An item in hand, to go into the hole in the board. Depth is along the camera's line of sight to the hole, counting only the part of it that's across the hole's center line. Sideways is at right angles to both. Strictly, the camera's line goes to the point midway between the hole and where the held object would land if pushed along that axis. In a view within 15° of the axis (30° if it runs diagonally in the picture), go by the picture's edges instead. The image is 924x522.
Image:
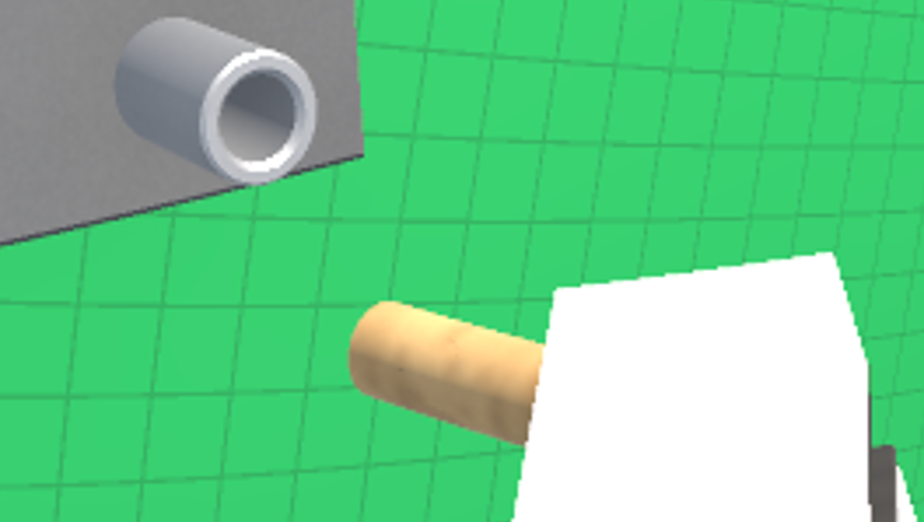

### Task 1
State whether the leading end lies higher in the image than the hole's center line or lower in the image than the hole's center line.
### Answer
lower
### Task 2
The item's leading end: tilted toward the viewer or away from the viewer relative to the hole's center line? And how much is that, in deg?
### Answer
toward, 8°
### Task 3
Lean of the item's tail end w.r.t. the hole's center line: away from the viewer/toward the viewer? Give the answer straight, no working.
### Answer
away
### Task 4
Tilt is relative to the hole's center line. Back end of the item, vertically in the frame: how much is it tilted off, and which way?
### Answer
7°, up
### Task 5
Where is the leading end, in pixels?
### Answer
(382, 349)
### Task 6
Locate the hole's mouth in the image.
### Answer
(262, 120)
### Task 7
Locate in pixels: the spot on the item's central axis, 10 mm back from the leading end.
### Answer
(482, 380)
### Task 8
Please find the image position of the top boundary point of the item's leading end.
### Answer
(398, 303)
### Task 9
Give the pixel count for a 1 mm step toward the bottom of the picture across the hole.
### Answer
11.1
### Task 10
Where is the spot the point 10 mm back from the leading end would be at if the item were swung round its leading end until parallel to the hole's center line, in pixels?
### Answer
(464, 390)
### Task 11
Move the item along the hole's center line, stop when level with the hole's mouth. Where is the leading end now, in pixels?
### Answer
(212, 259)
